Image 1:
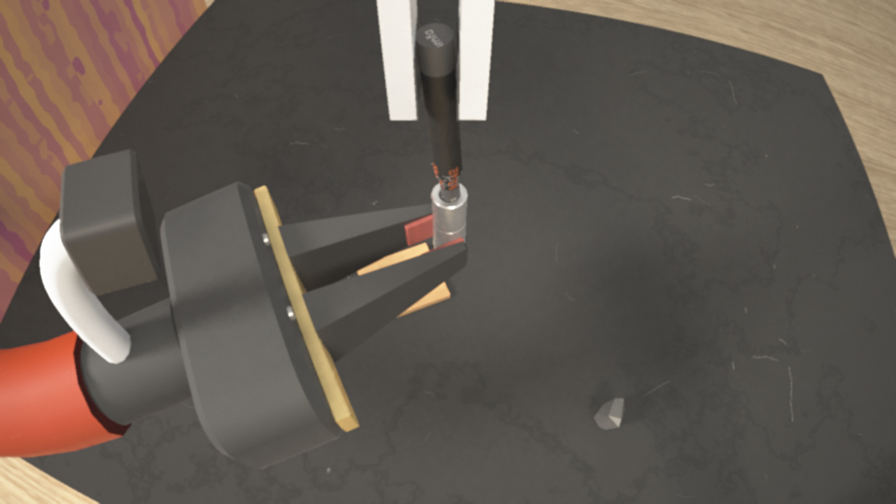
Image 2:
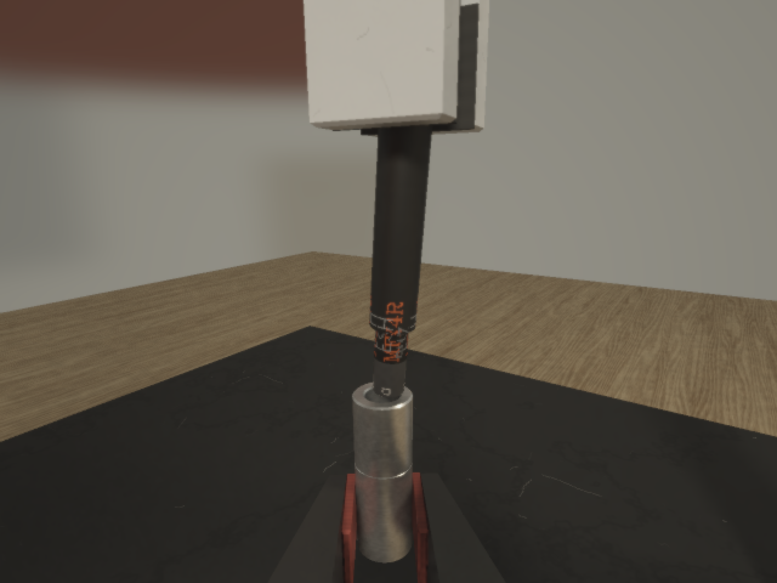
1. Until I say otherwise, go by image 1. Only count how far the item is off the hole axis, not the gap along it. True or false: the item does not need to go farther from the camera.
False
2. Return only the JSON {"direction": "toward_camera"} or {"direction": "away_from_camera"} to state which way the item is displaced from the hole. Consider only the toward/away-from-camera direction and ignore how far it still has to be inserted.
{"direction": "toward_camera"}
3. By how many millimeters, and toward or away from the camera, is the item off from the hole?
1.2 mm toward the camera.
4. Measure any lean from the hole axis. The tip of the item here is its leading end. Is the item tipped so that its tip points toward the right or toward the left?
Its tip points toward the right.
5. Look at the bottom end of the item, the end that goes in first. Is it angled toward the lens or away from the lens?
away
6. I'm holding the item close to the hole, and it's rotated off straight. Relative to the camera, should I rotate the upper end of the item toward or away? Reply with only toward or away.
away
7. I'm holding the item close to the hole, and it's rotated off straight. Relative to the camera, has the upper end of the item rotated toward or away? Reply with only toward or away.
toward
